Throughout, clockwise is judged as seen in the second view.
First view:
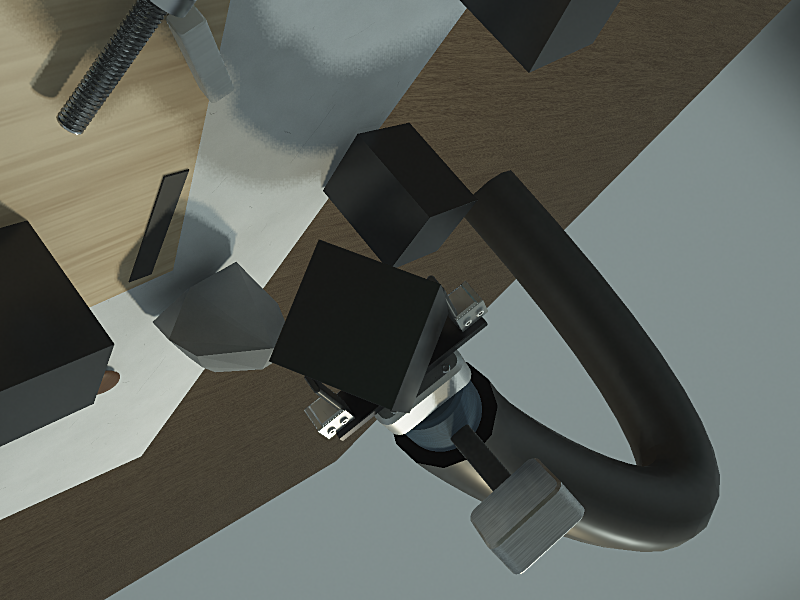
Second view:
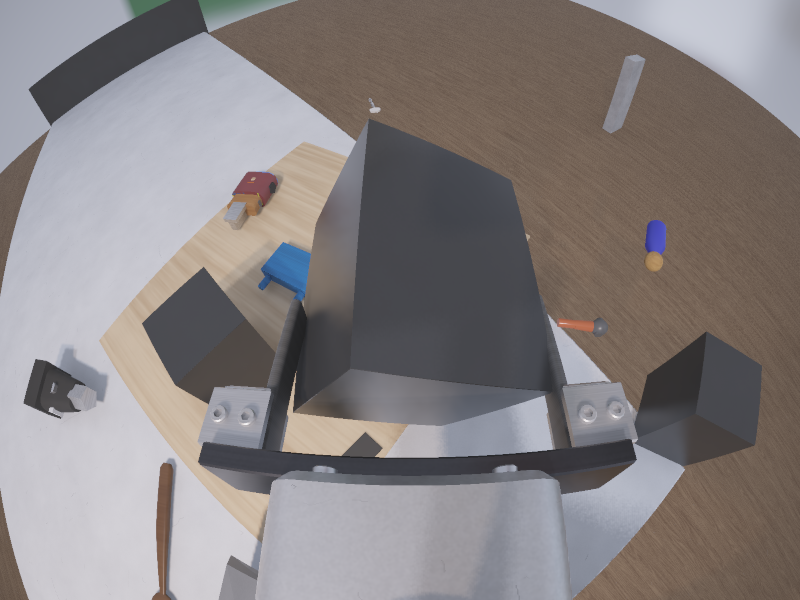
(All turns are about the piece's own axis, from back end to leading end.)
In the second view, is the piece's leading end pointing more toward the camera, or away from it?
away

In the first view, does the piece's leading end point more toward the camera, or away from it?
toward

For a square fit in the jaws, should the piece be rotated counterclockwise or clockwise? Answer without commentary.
counterclockwise
